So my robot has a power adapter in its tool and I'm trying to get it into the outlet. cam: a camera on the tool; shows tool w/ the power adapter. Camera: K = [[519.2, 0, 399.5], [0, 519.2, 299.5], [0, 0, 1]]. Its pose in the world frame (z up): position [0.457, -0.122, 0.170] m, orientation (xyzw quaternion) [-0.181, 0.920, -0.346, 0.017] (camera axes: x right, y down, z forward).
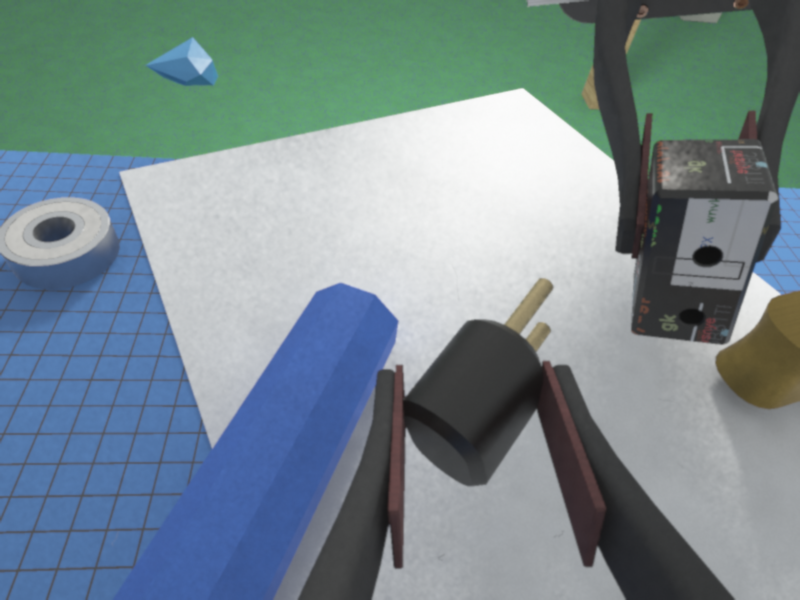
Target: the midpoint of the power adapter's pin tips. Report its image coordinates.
(545, 305)
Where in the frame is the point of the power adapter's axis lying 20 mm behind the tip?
(503, 362)
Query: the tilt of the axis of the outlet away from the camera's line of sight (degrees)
39.3
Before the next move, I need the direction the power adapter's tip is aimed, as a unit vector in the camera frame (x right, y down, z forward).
[0.62, -0.69, 0.37]
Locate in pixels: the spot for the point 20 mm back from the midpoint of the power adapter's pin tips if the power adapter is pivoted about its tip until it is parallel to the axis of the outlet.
(533, 361)
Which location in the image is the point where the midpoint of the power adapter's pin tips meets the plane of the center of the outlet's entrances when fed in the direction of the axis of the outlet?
(549, 287)
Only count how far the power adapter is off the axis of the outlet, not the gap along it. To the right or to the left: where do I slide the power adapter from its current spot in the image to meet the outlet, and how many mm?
To the right, 34.8 mm
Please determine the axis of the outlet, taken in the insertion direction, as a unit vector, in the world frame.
[0.00, -1.00, -0.07]
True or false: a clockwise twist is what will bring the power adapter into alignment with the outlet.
False
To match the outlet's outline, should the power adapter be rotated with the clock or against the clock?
against
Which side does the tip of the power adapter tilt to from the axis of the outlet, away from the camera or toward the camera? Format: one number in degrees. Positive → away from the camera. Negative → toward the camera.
-10.6
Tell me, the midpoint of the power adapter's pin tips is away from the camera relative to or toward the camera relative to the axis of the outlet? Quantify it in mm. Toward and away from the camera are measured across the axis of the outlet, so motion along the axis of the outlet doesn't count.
2.3 mm away
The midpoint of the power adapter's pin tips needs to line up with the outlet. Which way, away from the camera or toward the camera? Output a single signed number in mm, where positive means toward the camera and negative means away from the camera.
2.3
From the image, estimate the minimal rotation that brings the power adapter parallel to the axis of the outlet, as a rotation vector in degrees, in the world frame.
[17, -1, 17]
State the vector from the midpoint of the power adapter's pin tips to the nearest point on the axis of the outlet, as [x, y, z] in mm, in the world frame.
[-32.0, -1.0, 13.9]
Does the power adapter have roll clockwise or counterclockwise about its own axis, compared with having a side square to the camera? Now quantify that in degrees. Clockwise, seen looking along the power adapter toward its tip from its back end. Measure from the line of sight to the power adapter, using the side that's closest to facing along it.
18.6° counterclockwise
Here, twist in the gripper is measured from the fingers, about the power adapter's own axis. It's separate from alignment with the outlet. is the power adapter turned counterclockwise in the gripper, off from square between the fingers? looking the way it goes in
yes
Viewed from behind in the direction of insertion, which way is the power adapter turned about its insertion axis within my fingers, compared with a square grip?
Anticlockwise
